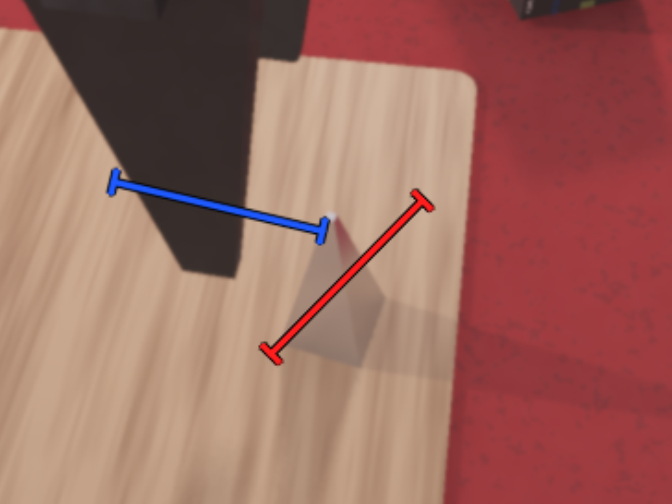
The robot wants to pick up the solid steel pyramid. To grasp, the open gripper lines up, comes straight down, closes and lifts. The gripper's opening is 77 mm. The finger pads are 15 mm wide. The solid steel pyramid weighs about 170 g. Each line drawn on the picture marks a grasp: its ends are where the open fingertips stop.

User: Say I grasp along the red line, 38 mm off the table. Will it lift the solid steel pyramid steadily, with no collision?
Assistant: Yes
